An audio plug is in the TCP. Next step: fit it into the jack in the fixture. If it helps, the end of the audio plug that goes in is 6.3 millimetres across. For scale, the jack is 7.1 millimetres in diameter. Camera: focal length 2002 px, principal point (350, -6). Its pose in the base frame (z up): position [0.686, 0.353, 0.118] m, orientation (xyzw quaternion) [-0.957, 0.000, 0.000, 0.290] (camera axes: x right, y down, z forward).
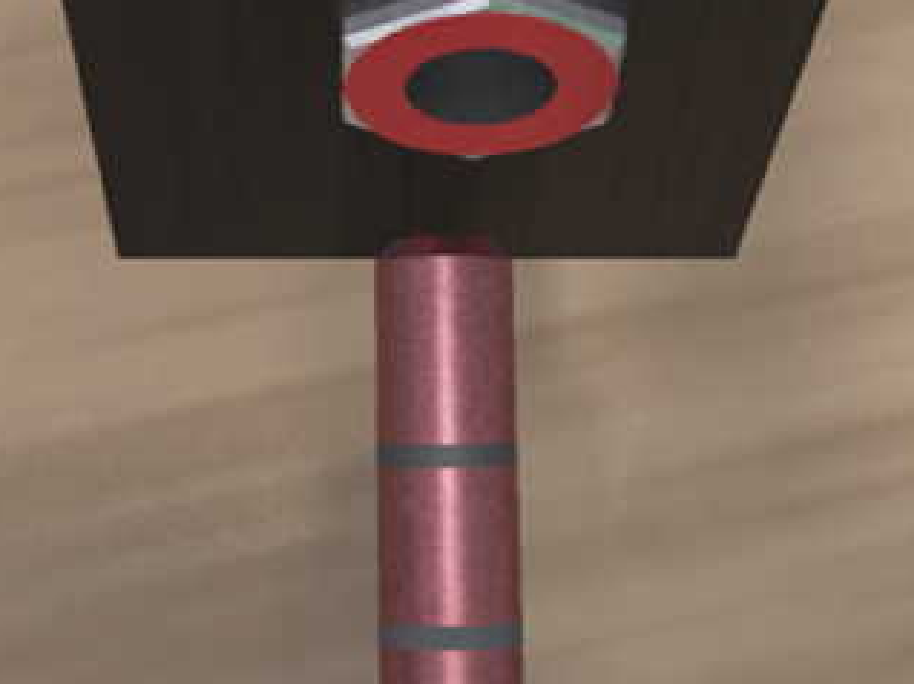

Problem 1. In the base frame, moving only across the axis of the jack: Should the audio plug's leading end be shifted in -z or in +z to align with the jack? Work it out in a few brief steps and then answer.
Move right ≈ 2.0 mm, along [1.00, 0.00, 0.06]
Move away from the camera ≈ -2.8 mm, along [0.06, 0.00, -1.00]
z: 2.0 × 0.06 + -2.8 × -1.0 = 2.9 mm
Answer: +z
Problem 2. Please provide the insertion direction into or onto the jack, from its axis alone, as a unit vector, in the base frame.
[0.00, 1.00, 0.00]
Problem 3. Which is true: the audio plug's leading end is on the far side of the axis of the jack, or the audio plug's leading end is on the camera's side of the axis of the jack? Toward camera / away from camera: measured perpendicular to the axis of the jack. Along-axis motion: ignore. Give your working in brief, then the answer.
Tip at (443, 240), jack at (480, 87)
Gap along the axis ≈ 6.4 mm
Pushed straight in, it lands at (439, 118)
Its miss has a component of 30.1 px away from the camera
Scale that way ≈ 10.89 px/mm
Offset = 30.1 / 10.89 = 2.8 mm
Answer: Far side
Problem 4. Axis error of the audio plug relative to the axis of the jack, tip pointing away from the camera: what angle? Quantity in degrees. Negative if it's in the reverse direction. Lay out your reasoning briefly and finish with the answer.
If it were straight, the audio plug would be seen about 63° from end-on
It's seen about 85° from end-on
Its rear end leans 85 - 63 = 22° away from the camera, so its tip points towards the camera
Answer: -22
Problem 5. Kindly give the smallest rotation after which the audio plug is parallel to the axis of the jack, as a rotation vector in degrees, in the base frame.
[-22, 0, -1]
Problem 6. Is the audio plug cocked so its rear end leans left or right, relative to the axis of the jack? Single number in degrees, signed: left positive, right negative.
1
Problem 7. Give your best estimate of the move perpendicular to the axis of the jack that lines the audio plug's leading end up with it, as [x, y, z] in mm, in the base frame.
[1.8, 0.0, 2.9]
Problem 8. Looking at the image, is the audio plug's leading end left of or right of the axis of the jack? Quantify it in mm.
Left, 2.0 mm
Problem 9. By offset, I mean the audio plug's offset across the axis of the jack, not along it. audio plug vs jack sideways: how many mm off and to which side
2.0 mm, left
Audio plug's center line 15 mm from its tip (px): (449, 583)
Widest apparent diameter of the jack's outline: 153 px
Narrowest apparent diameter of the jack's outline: 79 px
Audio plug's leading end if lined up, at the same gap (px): (485, 211)
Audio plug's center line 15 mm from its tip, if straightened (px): (452, 566)
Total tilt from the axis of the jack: 22 degrees
